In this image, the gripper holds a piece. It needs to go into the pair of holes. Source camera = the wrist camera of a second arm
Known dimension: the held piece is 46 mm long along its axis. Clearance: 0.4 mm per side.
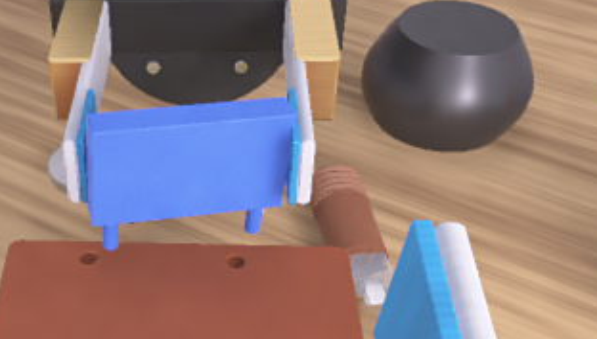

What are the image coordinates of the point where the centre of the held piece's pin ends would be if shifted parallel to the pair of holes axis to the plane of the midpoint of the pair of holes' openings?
(181, 243)
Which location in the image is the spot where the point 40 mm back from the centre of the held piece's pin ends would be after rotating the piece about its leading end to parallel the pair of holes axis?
(184, 131)
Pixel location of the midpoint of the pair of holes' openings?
(161, 259)
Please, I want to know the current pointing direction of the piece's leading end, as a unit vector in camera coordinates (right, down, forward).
[-0.03, 0.72, 0.69]
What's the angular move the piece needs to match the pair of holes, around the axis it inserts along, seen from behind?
15 degrees clockwise
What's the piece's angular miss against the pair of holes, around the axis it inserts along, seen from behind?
15 degrees counterclockwise
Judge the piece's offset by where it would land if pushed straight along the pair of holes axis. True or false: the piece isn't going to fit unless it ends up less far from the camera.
True
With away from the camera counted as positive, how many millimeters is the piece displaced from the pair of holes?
7.8 mm
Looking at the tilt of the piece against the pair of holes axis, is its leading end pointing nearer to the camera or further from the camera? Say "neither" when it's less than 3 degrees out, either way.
neither
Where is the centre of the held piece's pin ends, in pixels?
(181, 237)
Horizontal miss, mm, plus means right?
6.3 mm
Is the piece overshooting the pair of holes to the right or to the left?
right
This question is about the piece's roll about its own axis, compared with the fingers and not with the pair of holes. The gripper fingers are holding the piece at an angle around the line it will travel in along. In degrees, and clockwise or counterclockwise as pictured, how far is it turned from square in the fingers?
16 degrees, counterclockwise
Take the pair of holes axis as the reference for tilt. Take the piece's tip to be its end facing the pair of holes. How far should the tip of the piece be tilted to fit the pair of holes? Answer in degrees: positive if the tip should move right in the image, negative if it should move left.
+3°
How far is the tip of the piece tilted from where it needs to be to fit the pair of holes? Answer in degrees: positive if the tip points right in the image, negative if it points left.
-3°
